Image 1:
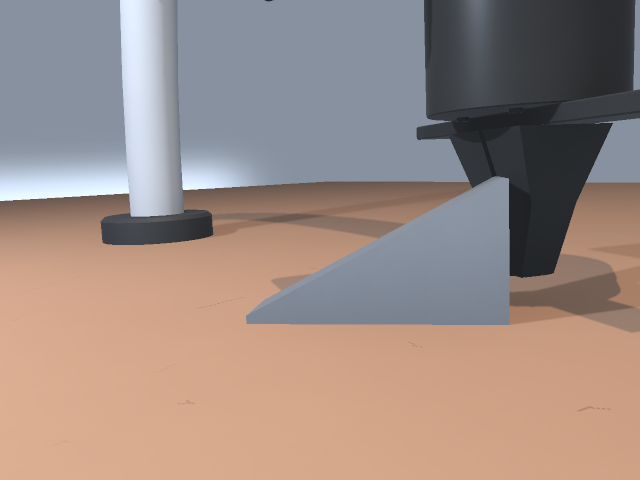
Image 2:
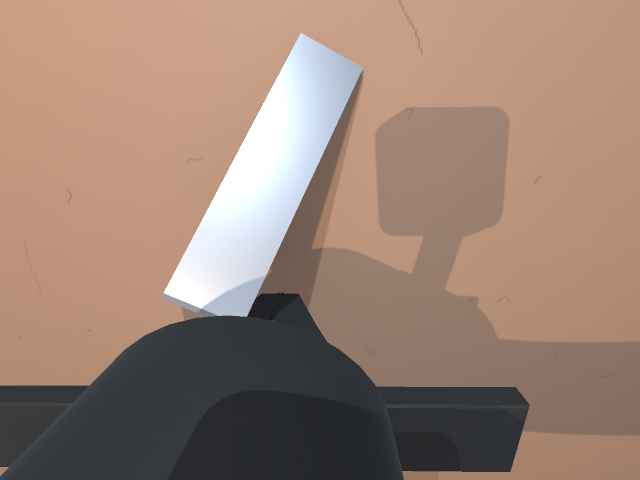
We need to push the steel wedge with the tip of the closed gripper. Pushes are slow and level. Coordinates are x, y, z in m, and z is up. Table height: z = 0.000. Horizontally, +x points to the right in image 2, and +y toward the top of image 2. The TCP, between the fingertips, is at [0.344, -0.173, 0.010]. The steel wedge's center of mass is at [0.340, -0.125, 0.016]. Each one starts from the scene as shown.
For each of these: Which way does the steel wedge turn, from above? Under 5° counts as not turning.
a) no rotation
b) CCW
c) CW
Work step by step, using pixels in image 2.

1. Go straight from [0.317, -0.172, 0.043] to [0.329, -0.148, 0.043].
Center of mass: [263, 201]
Path: [186, 356] to [212, 294]
The line of the push goes through the center of mass.
That leaves almost no lever to turn it.
Answer: a

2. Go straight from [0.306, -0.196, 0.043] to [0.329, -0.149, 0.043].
Center of mass: [263, 201]
Path: [166, 409] to [213, 296]
The line of the push goes through the center of mass.
That leaves almost no lever to turn it.
Answer: a
